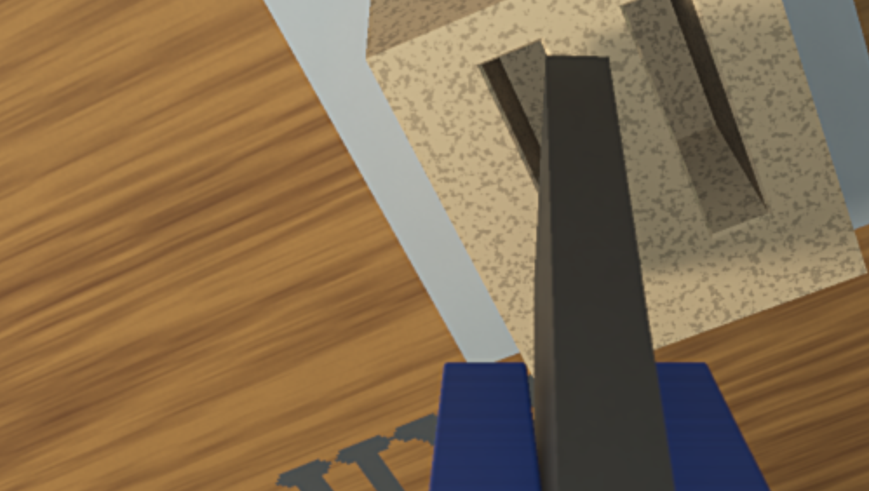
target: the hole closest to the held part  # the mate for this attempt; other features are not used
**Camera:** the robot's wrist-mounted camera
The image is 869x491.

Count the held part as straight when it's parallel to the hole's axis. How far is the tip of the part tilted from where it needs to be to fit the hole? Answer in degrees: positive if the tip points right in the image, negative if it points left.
+7°
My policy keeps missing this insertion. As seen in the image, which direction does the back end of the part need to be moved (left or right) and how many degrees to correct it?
Right, 7 degrees
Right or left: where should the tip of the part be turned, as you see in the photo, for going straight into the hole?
left
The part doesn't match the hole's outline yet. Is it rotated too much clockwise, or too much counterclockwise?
It's rotated too much clockwise.
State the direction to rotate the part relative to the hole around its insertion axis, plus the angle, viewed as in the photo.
counterclockwise, 24°
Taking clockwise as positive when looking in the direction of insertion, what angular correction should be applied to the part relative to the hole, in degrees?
-24°
